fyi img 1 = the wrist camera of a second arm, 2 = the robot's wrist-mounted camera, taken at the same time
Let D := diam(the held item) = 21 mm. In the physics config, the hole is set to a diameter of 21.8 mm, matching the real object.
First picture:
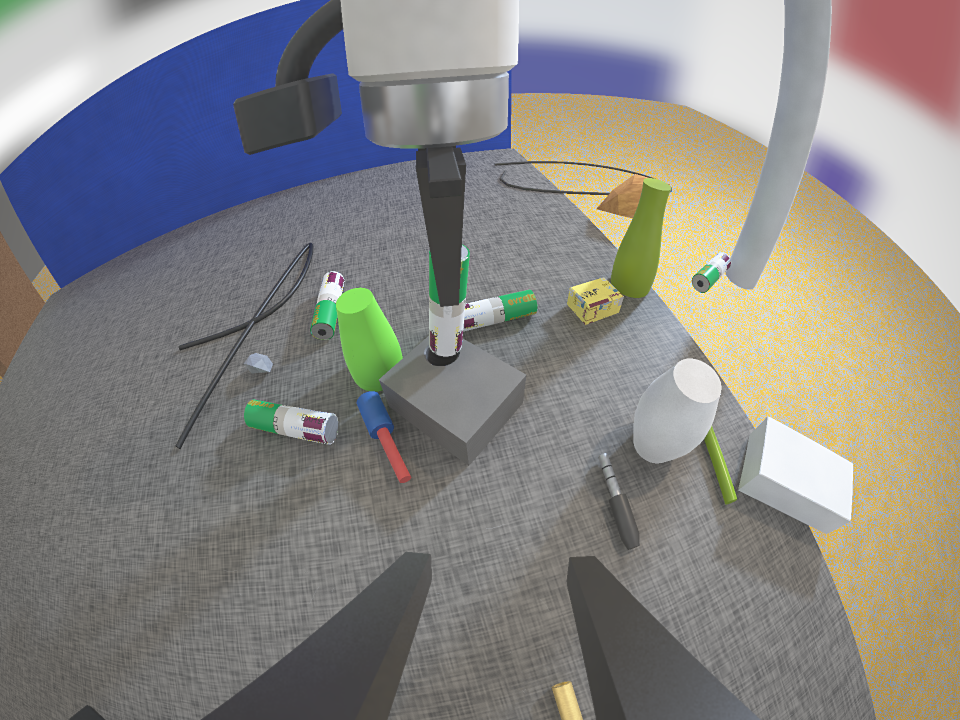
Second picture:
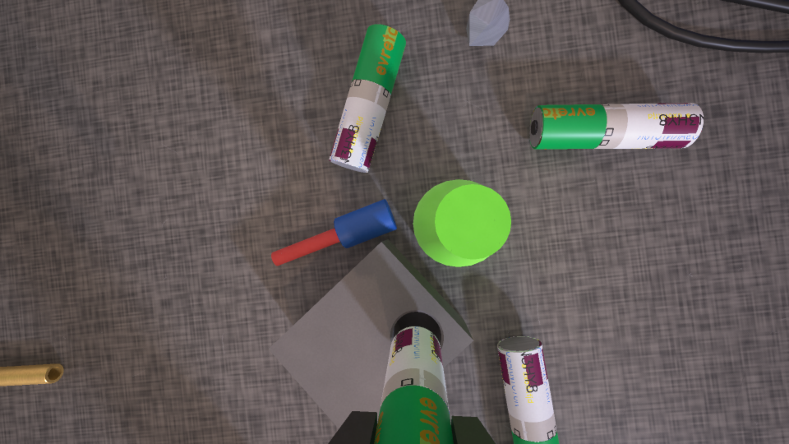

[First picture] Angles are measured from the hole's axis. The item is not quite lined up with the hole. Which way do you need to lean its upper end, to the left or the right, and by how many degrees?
To the left, 7°
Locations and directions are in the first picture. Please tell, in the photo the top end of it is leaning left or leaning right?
right
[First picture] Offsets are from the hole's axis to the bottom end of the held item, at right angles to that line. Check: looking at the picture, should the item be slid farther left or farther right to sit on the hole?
Farther left
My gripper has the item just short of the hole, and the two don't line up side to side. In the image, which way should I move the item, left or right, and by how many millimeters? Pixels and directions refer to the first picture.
Left, 3.0 mm
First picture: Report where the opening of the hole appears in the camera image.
x=441, y=352
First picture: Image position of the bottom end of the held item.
x=445, y=344
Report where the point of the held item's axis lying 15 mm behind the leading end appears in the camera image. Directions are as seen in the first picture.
x=446, y=327
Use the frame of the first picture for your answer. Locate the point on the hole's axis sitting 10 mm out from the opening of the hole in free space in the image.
x=440, y=342
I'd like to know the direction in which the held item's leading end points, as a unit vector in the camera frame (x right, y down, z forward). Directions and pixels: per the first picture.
[-0.09, 0.66, 0.75]
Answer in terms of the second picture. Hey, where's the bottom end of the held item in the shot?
x=415, y=349
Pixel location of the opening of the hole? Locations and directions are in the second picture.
x=416, y=336
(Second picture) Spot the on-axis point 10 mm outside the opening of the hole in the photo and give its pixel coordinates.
x=416, y=344
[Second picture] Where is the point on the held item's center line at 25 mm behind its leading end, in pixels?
x=414, y=385
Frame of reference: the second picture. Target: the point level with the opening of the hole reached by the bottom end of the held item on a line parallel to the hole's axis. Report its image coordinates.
x=415, y=343
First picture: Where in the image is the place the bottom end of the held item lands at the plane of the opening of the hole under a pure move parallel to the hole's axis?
x=446, y=352
